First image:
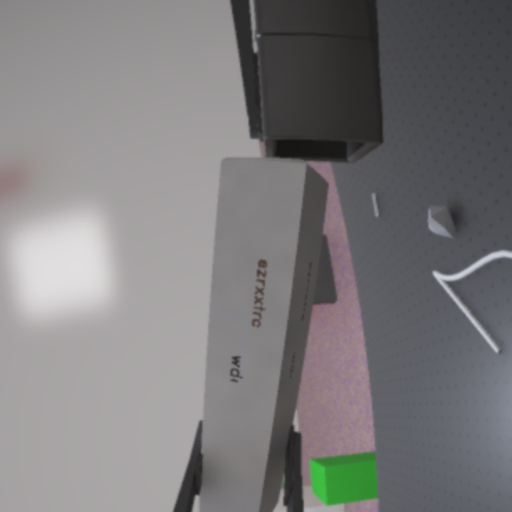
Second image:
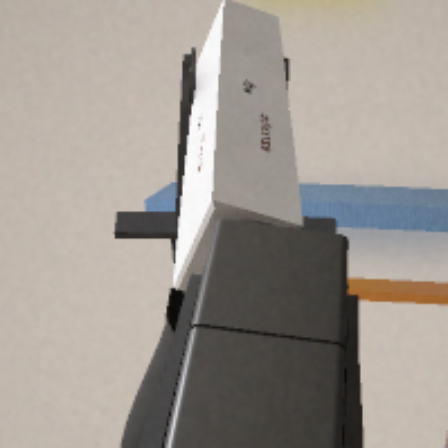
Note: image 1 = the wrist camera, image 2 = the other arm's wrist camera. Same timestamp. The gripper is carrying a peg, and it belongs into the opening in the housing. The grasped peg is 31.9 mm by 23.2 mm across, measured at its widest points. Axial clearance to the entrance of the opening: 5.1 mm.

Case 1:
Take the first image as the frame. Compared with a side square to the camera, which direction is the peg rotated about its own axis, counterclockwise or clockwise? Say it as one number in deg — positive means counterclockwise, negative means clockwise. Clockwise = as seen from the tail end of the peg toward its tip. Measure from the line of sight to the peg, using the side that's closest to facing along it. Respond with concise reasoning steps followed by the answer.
Across its tip, its midline runs from (247, 166) to (315, 170)
Square to the camera, that would run from (245, 164) to (316, 172)
So it's rolled about 18° counterclockwise
Answer: 18
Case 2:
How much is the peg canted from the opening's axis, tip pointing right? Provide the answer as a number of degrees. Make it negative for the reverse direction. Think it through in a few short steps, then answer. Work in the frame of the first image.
Tip at (280, 167)
50 mm back along its center line: (263, 324)
If it were straight, that would be at (285, 325)
The difference has a component of 21.0 px left
At about 3.14 px/mm, that's 21.0 / 3.14 = 6.7 mm
Its tail end leans asin(6.7 / 50) = 8° that way, so its tip points right
Answer: 8
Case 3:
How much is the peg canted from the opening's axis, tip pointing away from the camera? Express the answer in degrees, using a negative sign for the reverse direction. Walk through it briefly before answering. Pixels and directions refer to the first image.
Tip at (280, 167)
50 mm back along its center line: (263, 324)
If it were straight, that would be at (285, 325)
The difference has a component of 1.0 px toward the camera
At about 0.81 px/mm, that's 1.0 / 0.81 = 1.2 mm
Its tail end leans asin(1.2 / 50) = 1° that way, so its tip points away from the camera
Answer: 1
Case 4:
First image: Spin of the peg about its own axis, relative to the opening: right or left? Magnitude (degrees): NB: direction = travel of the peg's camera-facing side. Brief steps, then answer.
Across its tip, its midline runs from (247, 166) to (315, 170)
Matched to the opening, that would run from (245, 164) to (316, 172)
So it's rolled about 18° left
Answer: Left, 18°
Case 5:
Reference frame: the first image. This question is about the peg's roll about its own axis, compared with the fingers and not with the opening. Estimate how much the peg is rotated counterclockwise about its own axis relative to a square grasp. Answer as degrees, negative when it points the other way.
18
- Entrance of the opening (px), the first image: (317, 151)
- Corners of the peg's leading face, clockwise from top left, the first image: (227, 156), (303, 159), (325, 179), (263, 173)
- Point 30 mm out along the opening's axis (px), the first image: (319, 247)
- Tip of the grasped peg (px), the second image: (234, 261)
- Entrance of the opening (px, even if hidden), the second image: (275, 284)
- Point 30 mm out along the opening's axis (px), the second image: (285, 205)
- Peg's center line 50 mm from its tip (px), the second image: (235, 147)
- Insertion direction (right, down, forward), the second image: [-0.10, 0.76, -0.64]
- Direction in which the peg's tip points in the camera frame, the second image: [0.03, 0.76, -0.64]
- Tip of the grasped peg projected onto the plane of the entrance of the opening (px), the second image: (231, 276)
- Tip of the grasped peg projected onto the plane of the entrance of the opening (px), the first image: (280, 151)
